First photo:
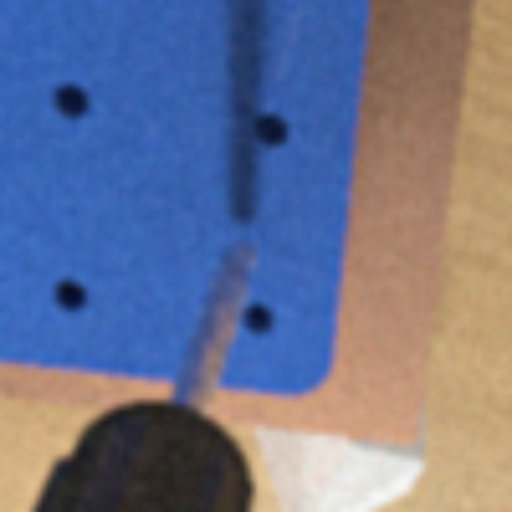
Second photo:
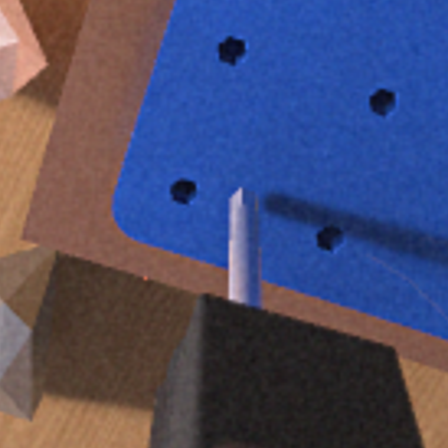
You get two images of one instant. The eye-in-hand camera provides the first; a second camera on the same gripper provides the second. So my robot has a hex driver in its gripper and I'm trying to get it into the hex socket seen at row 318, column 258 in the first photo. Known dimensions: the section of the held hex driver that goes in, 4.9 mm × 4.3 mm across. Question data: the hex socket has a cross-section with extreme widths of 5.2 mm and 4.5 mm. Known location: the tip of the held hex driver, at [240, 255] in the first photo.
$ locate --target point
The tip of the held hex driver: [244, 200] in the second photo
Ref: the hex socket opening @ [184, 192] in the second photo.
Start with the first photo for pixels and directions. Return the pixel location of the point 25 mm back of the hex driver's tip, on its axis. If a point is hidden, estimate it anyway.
[218, 319]

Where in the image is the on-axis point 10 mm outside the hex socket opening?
[252, 344]

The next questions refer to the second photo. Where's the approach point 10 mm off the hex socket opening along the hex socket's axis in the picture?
[181, 211]

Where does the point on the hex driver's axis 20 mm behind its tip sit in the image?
[245, 238]

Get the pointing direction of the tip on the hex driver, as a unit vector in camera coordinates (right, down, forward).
[0.00, -0.46, 0.89]

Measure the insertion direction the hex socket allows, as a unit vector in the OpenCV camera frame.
[0.00, -0.49, 0.87]

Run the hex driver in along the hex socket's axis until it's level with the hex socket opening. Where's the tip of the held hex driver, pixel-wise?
[244, 194]

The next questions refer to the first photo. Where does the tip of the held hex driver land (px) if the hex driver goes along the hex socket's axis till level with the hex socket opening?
[242, 248]

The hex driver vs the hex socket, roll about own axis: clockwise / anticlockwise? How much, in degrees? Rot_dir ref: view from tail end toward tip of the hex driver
Can't tell exactly from this view: somewhere between 5.0° clockwise and 25.0° anticlockwise. I'd look again from closer, or from another side.

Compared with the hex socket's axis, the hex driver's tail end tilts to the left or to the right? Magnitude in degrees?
1.6° left

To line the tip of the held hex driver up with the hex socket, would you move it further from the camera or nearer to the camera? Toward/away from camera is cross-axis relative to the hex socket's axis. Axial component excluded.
Further

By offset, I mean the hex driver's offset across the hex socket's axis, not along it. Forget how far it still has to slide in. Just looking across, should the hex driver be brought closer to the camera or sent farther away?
farther away
